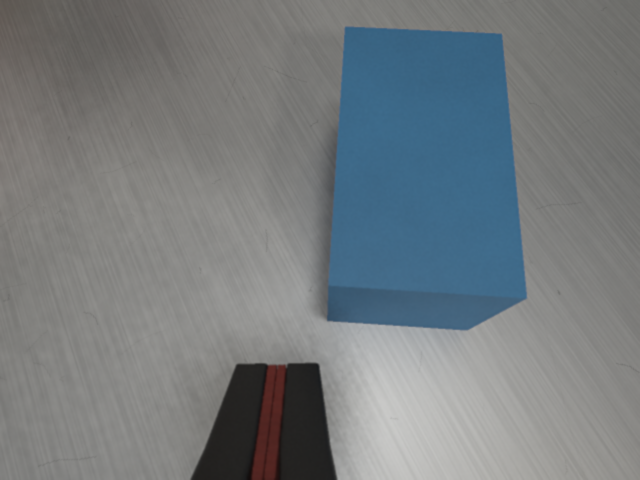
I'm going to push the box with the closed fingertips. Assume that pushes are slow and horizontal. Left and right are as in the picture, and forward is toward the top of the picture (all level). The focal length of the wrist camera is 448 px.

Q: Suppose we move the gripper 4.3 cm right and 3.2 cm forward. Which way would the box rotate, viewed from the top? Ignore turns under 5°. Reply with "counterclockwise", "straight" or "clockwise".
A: counterclockwise

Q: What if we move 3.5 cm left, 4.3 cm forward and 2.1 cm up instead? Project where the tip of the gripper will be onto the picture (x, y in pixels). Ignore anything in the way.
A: (120, 191)
